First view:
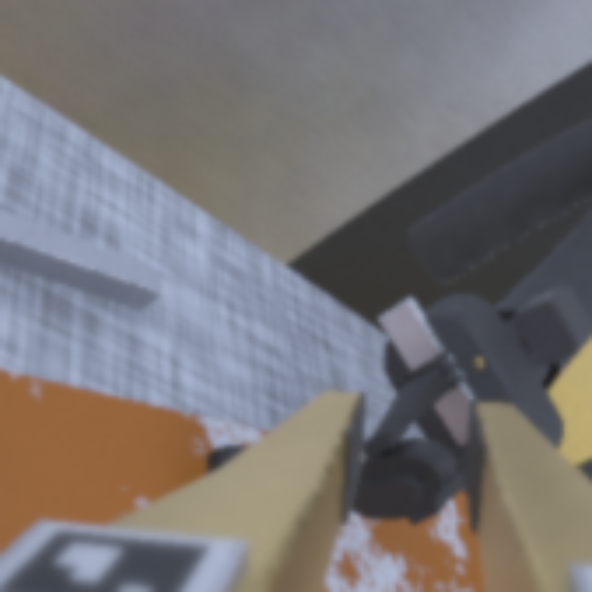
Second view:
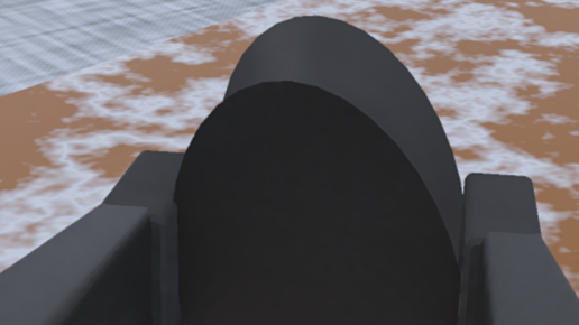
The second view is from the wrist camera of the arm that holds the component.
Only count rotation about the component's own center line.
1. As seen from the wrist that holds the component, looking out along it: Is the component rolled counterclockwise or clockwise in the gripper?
Counterclockwise
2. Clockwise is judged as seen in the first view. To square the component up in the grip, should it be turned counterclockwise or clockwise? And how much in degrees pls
Counterclockwise, 15°
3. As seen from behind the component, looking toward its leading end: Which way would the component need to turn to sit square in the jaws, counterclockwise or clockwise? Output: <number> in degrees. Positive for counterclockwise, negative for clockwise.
-15
